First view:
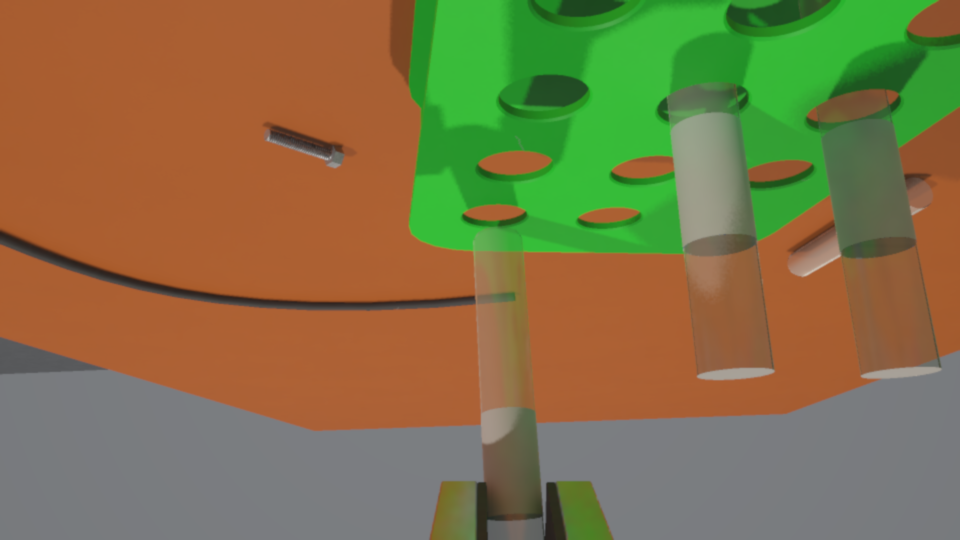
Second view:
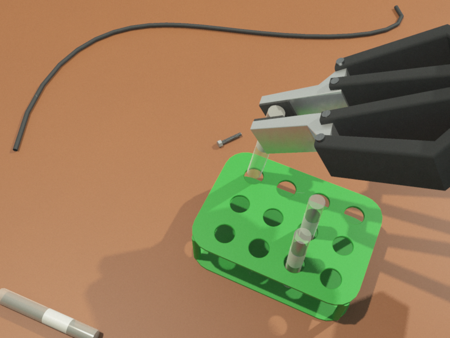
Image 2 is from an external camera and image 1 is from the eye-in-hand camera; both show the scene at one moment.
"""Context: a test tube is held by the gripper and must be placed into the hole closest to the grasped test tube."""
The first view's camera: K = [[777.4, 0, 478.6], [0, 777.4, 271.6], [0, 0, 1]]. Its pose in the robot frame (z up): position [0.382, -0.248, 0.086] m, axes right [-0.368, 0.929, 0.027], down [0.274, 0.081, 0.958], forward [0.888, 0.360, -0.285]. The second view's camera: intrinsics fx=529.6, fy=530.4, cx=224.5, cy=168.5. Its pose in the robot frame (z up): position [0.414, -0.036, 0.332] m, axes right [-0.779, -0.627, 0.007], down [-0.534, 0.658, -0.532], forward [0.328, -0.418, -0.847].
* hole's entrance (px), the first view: (494, 217)
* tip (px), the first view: (497, 236)
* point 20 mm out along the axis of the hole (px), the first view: (498, 317)
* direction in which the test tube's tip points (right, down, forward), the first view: [-0.04, -0.91, 0.41]
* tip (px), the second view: (253, 173)
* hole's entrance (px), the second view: (253, 175)
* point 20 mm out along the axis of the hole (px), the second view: (255, 159)
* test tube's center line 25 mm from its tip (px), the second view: (261, 153)
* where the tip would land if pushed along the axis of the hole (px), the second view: (253, 176)
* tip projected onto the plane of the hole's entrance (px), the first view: (496, 217)
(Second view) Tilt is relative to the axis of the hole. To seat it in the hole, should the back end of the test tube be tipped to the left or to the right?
left
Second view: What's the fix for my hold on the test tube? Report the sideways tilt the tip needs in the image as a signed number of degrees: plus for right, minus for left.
7°
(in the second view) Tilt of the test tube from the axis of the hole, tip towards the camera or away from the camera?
away
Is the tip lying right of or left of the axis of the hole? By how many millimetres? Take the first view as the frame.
0.4 mm right
